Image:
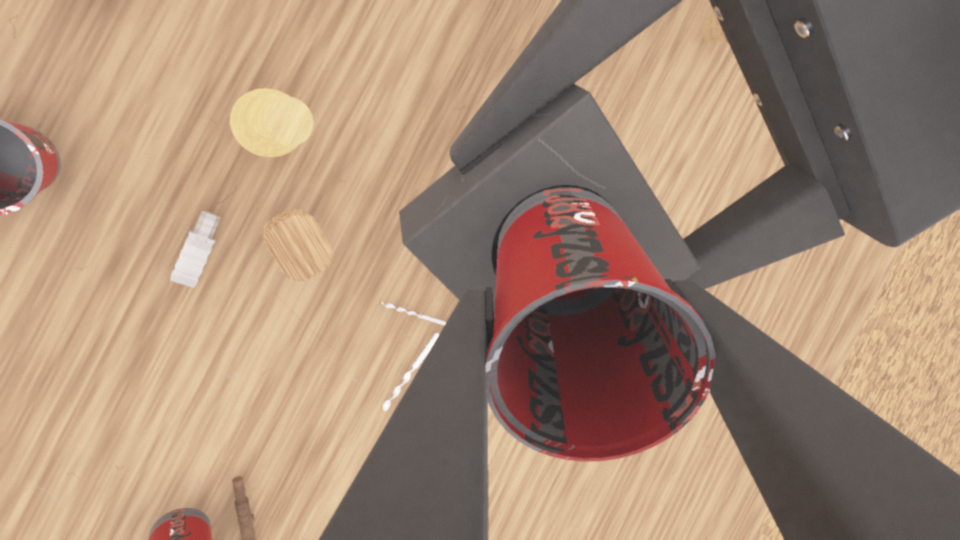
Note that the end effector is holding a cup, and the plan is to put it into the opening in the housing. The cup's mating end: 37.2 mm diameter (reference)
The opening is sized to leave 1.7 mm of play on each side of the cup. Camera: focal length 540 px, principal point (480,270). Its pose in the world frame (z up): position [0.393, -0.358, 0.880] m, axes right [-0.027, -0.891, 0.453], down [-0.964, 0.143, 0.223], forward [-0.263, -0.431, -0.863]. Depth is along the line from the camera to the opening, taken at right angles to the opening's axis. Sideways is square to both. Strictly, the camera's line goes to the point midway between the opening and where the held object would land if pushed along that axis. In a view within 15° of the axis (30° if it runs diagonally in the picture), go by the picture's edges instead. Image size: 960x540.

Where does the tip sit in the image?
(561,247)
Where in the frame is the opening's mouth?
(557,249)
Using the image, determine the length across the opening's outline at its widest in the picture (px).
136
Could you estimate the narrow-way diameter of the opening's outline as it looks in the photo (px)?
114
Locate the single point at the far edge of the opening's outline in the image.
(588,293)
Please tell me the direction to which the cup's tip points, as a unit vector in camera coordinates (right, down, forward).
[0.01, -0.47, 0.88]
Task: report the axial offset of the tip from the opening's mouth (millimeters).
3.6
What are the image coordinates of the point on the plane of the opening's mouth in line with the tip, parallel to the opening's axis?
(557,242)
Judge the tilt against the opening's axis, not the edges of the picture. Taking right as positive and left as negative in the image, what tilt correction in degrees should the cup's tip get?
-9°
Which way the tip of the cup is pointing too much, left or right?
It points too much to the right.
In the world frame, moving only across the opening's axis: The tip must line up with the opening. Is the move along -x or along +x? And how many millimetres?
2.1 mm -x
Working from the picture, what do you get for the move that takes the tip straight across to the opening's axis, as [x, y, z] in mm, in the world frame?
[-2.1, -0.3, -0.5]
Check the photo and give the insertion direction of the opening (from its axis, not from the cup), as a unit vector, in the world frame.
[0.23, -0.29, -0.93]
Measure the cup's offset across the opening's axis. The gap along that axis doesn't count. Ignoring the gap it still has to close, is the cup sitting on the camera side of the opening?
Yes
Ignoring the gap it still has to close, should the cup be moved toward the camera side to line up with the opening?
No
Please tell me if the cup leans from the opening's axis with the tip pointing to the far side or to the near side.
far side
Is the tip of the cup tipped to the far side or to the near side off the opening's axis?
far side
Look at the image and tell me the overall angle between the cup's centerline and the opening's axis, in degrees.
11
